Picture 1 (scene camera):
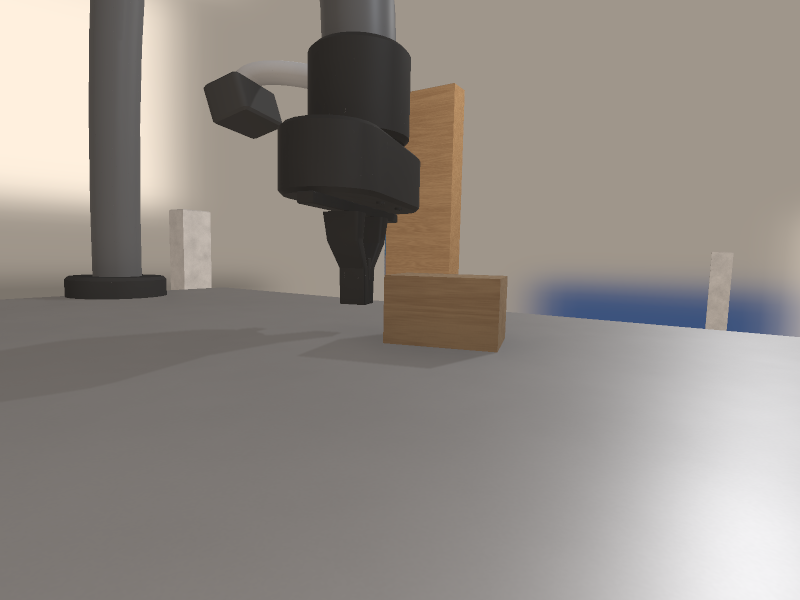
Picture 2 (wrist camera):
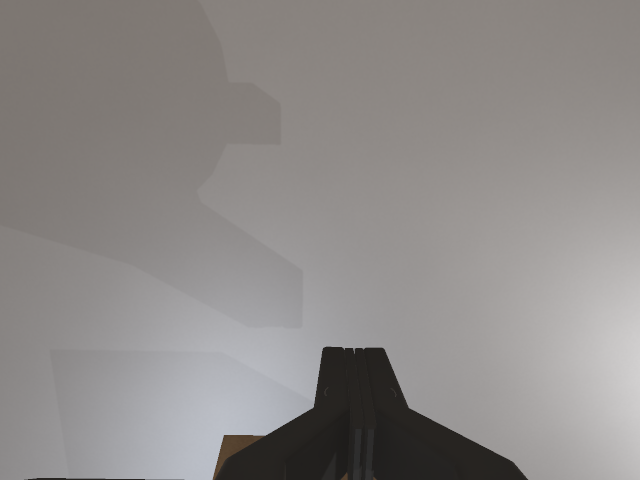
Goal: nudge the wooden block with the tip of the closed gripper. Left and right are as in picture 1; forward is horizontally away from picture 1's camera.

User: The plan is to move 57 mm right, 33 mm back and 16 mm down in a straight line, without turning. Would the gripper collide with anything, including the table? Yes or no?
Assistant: Yes
